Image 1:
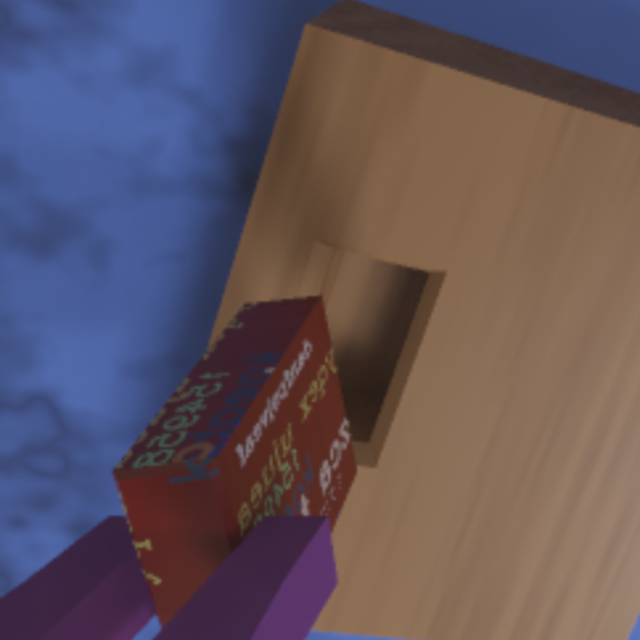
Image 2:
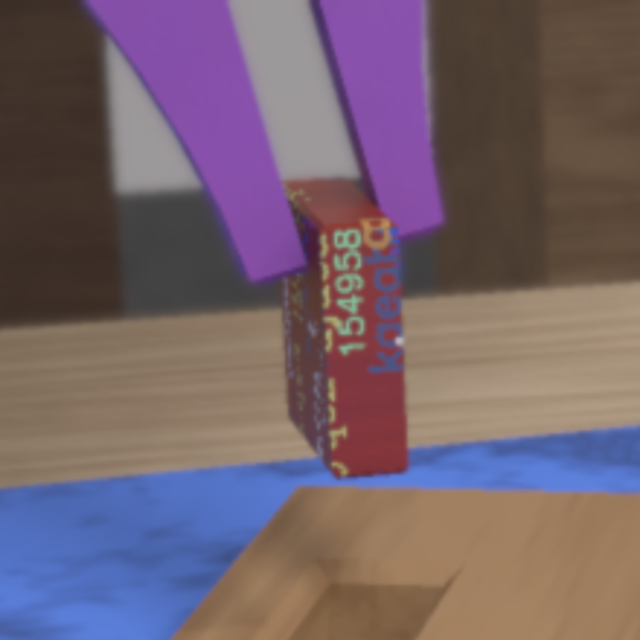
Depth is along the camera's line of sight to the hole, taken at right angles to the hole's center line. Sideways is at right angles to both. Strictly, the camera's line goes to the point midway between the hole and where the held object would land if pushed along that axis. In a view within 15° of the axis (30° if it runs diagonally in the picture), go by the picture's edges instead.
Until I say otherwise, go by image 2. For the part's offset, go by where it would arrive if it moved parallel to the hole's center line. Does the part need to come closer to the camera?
Yes.
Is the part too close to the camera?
No.
